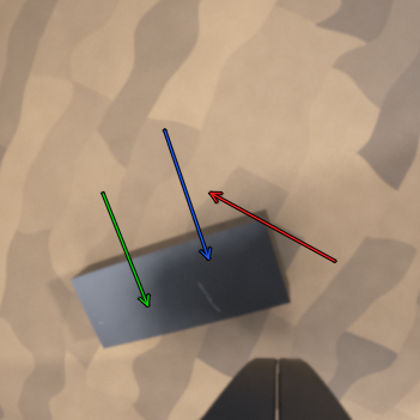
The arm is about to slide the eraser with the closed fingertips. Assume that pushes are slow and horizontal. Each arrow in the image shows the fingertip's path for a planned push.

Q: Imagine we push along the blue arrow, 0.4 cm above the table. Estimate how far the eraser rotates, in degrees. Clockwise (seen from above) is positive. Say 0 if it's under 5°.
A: 22

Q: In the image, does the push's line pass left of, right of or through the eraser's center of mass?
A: Right of it
